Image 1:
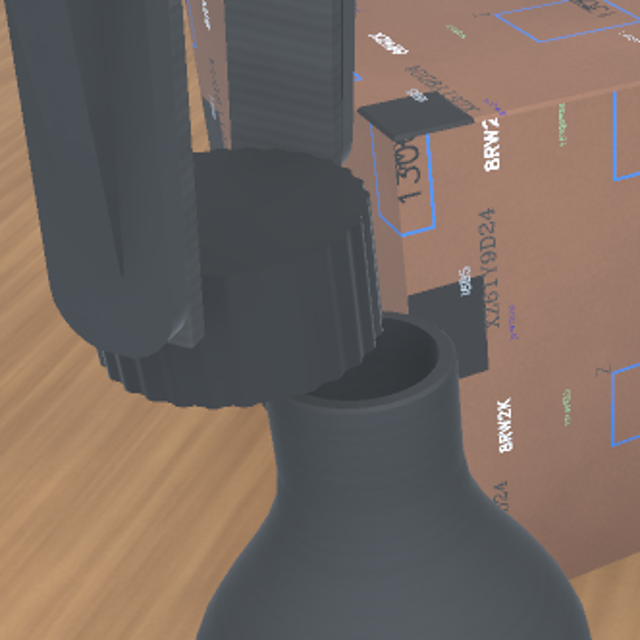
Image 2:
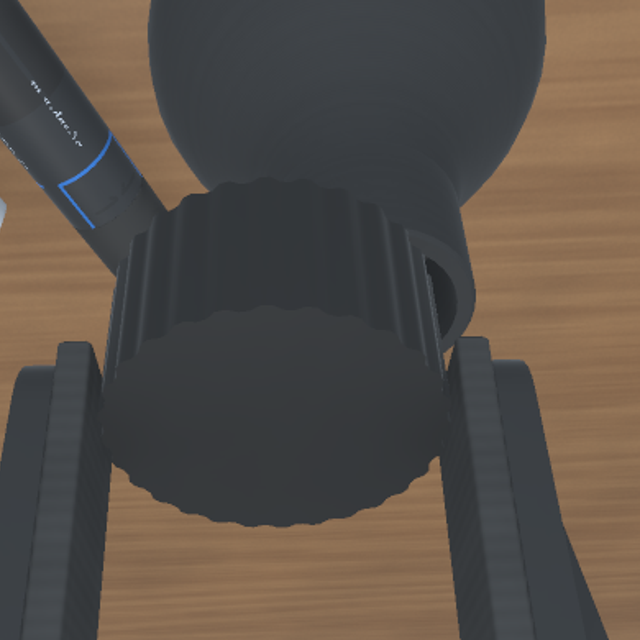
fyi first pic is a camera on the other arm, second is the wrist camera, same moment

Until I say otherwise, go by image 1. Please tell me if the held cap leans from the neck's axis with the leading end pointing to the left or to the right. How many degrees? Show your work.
Leading end at (242, 332)
10 mm back along its center line: (227, 238)
If it were straight, that would be at (227, 238)
The difference has a component of 0.0 px to the left
At about 11.2 px/mm, that's 0.0 / 11.2 = 0.0 mm
Its rear end leans asin(0.0 / 10) = 0° that way
=> 0°
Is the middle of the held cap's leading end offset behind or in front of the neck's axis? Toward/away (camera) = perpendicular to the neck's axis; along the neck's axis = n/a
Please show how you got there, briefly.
Image 1: leading end at (242, 332), neck at (359, 356)
Image 2: leading end at (273, 312), neck at (371, 313)
Let g be the gap along the axis, d the offset away from image 1's camera, and s the offset to the right in image 1
s ≈ -10.9 mm
In image 1 it looks 3.5 mm out along the axis: 0.85 g + 0.52 d + 0.02 s = 3.5
In image 2 it looks -8.1 mm across the axis (right is positive): 0.94 d + 0.34 s = -8.1
Solving: g = 7.2 mm, d = -4.7 mm
=> in front
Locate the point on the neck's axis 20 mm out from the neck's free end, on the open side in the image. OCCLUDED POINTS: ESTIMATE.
(338, 177)
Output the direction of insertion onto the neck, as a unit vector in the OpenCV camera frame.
[-0.01, 0.81, 0.59]
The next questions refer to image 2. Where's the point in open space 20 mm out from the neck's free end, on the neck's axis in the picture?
(388, 483)
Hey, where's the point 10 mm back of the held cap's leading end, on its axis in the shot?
(275, 402)
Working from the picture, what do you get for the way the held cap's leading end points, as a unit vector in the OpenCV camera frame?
[-0.02, -0.82, 0.57]
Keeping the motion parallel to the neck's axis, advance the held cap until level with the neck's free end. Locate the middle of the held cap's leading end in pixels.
(273, 254)
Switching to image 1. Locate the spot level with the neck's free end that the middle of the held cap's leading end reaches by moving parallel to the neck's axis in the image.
(253, 394)
